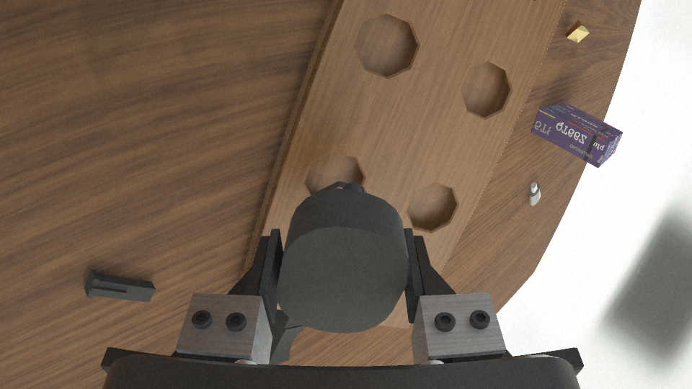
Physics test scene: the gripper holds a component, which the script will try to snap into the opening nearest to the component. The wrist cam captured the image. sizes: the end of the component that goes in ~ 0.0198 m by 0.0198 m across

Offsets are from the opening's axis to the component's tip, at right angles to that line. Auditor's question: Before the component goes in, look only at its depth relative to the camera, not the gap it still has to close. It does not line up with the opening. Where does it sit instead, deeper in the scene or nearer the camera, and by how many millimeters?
Deeper in the scene, 2 mm

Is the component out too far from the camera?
Yes

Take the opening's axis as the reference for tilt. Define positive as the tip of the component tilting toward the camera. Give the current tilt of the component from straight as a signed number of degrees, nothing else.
3

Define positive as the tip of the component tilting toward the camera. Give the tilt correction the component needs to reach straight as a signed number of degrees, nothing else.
-3

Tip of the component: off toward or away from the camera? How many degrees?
Toward, 3°

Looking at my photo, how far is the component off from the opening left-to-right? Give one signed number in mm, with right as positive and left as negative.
-1 mm

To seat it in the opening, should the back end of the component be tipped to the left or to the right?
right
